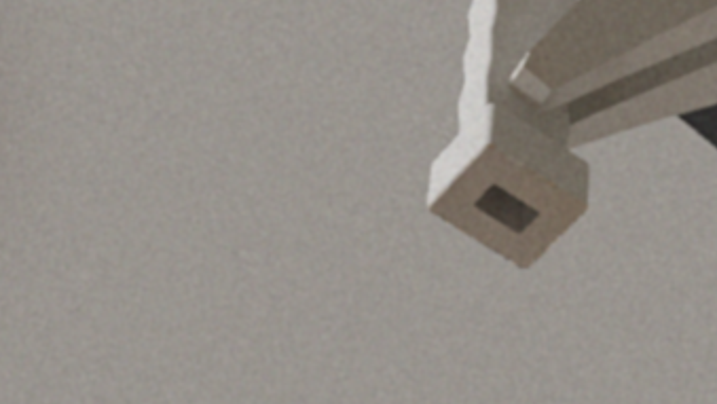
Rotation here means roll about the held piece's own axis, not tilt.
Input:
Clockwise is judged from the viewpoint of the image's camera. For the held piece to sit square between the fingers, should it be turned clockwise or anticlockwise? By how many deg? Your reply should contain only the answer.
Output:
7.2° anticlockwise
